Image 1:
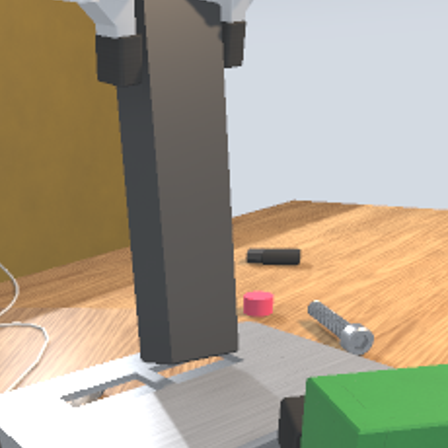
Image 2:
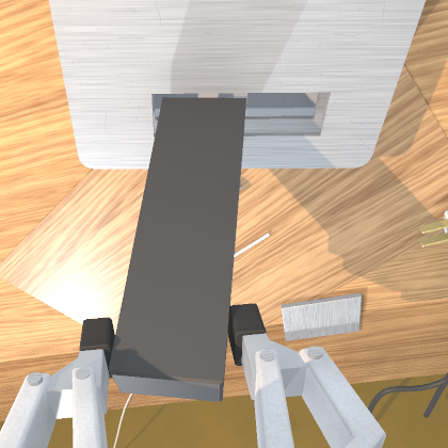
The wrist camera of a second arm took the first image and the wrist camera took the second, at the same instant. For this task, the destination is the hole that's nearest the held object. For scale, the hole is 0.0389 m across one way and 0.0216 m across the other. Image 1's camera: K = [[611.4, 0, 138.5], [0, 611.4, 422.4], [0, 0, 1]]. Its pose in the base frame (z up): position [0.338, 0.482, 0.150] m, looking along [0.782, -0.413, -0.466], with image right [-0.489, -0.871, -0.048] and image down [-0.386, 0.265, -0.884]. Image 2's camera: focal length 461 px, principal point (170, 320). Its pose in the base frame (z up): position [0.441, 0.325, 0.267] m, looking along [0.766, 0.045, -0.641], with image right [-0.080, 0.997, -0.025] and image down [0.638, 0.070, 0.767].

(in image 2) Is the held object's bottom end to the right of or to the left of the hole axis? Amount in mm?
6 mm right
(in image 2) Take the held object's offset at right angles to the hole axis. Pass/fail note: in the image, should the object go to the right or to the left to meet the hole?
To the left
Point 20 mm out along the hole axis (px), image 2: (192, 136)
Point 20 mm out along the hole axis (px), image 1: (196, 321)
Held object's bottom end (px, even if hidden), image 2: (204, 115)
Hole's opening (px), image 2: (192, 115)
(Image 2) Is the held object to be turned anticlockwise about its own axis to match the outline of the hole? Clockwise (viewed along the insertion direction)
No
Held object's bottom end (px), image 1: (190, 357)
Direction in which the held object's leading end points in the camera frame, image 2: [0.13, -0.89, 0.44]
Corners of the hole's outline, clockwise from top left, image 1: (147, 368), (213, 347), (245, 360), (177, 383)
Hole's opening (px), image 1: (196, 364)
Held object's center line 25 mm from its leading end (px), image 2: (199, 153)
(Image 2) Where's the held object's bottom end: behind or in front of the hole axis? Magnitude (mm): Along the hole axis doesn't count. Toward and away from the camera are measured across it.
3 mm in front
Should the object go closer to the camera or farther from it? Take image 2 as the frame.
Farther
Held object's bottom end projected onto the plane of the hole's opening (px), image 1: (190, 369)
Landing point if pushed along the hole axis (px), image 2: (204, 109)
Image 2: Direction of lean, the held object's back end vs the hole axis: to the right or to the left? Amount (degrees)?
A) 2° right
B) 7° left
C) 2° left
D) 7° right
B
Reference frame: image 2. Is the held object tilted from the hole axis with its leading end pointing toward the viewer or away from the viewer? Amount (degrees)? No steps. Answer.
13° toward
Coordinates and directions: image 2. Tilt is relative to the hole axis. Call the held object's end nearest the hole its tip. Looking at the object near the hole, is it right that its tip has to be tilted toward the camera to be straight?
No
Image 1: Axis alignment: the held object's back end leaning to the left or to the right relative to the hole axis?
Left
